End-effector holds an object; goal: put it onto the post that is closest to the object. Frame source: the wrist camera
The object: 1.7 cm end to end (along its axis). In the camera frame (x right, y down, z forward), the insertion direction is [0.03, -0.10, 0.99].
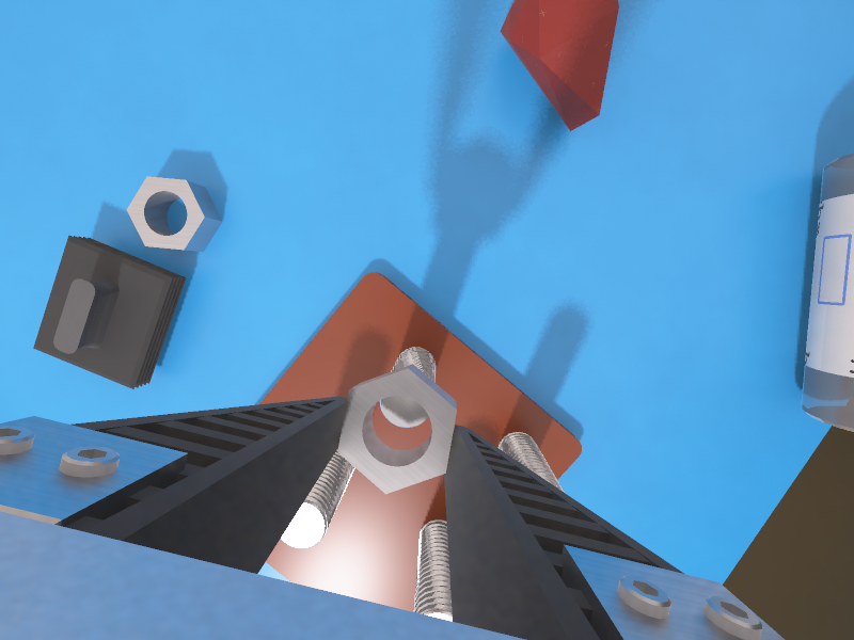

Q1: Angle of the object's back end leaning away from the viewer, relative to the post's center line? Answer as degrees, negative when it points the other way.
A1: -7
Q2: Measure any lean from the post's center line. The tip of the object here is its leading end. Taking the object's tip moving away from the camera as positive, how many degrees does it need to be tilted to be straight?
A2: -7°
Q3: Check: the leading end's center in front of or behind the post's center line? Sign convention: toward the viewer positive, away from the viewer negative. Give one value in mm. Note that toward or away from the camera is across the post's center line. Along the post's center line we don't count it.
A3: -2.6
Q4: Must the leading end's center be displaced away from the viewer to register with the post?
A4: no
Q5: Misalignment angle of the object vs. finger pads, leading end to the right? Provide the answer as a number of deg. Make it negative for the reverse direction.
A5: 3
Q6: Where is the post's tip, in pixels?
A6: [406, 401]
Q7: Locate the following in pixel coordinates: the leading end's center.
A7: [403, 419]
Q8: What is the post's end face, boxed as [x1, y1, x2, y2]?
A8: [381, 376, 432, 426]
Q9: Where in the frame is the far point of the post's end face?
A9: [400, 425]
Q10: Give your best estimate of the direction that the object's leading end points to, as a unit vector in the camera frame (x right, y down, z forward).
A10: [0.05, 0.03, 1.00]
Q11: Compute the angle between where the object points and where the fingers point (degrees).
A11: 3°
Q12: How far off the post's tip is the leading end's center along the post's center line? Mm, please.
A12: 10.9 mm
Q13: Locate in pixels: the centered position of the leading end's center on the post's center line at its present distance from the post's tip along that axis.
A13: [403, 411]
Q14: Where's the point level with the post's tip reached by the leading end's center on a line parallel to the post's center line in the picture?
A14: [405, 409]
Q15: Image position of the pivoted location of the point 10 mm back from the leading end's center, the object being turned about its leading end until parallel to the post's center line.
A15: [400, 429]
